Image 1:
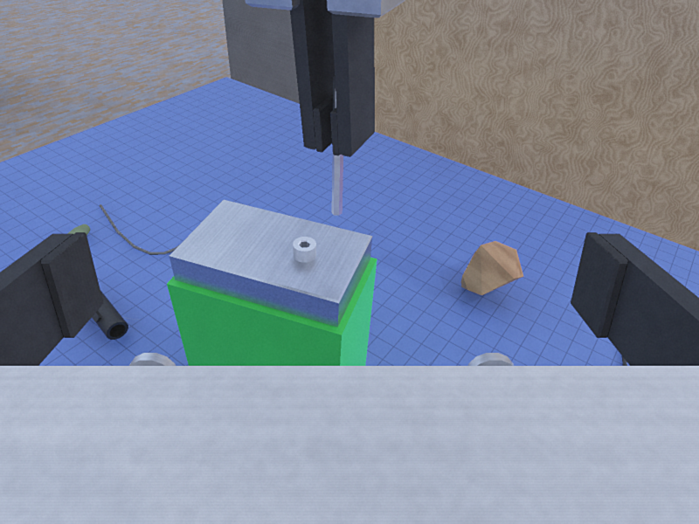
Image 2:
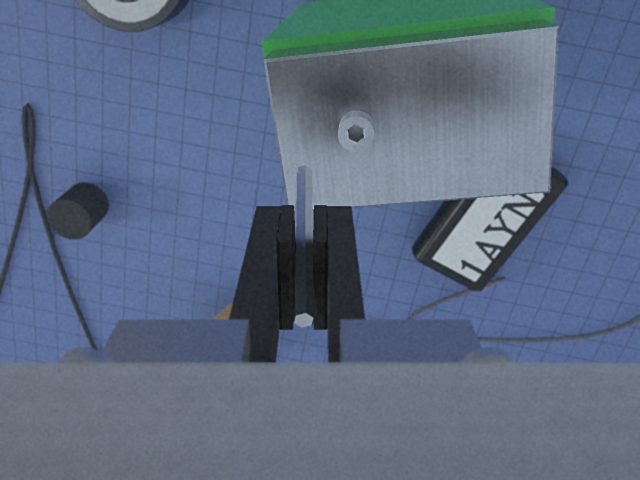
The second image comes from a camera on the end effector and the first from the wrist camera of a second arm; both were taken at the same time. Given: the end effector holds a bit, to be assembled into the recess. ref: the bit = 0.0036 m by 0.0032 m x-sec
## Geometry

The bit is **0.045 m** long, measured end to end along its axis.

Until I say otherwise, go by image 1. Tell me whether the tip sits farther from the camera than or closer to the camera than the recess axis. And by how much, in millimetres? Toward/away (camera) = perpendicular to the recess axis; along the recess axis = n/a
Closer, 1.4 mm

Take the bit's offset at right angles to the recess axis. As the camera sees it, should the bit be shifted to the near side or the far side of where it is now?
the far side

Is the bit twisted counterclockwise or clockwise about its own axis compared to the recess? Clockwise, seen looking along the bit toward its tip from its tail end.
Clockwise

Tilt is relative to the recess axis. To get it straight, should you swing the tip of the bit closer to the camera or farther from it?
farther

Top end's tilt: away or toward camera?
away
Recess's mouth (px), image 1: [304, 243]
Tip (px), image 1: [336, 213]
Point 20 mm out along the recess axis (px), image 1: [303, 197]
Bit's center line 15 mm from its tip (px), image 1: [337, 171]
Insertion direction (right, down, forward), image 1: [-0.05, 0.75, 0.66]
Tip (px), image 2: [303, 171]
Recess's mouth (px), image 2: [355, 134]
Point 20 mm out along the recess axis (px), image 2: [353, 164]
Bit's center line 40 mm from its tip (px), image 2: [303, 299]
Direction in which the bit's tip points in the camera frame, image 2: [-0.02, -0.60, 0.80]
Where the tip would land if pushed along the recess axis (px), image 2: [310, 149]
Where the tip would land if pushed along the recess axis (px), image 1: [335, 246]

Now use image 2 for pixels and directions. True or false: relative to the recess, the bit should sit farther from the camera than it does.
False

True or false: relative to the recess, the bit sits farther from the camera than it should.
True

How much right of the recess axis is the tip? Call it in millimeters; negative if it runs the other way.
-9.7

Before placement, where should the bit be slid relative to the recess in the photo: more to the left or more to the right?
It should be slid more to the right.
